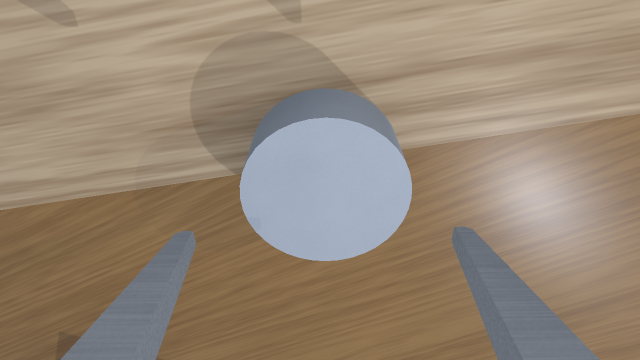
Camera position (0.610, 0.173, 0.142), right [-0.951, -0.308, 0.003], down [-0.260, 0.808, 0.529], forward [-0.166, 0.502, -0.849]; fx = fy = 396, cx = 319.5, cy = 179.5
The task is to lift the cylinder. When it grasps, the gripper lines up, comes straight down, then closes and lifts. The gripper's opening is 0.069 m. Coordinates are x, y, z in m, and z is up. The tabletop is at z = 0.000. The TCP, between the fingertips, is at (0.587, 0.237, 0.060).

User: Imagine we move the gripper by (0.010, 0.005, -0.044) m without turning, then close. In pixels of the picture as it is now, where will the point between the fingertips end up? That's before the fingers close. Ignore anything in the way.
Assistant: (292, 160)

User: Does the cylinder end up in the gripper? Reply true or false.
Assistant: false

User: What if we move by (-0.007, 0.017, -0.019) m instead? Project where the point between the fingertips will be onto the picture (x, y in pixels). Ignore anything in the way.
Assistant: (326, 240)

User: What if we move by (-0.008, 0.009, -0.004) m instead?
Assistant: (341, 254)

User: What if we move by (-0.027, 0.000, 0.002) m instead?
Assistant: (416, 262)
